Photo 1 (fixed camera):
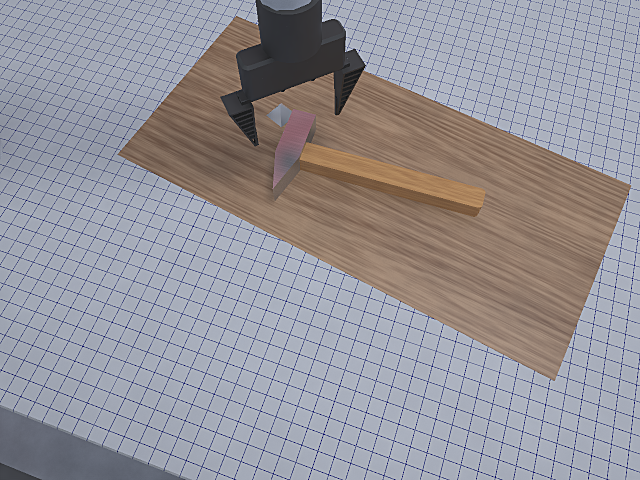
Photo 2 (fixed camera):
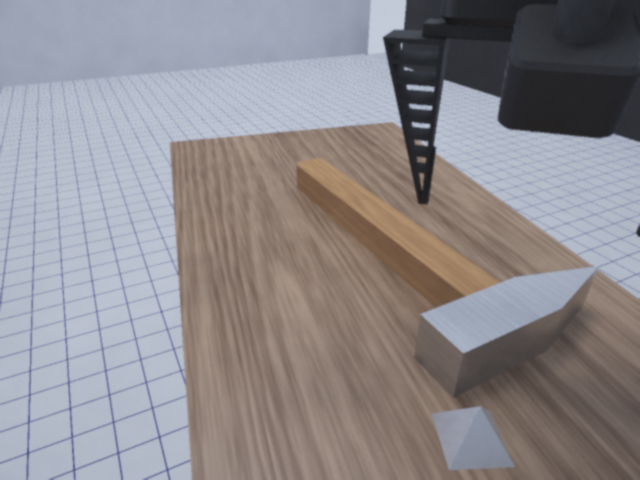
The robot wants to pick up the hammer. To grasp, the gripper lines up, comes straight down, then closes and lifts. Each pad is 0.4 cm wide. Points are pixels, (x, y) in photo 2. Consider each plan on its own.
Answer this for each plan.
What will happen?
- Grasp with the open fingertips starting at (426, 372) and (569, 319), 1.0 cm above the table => A finger hits the hammer on the way in.
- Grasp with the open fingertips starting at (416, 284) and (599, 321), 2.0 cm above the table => It slips out of the fingers as they lift.
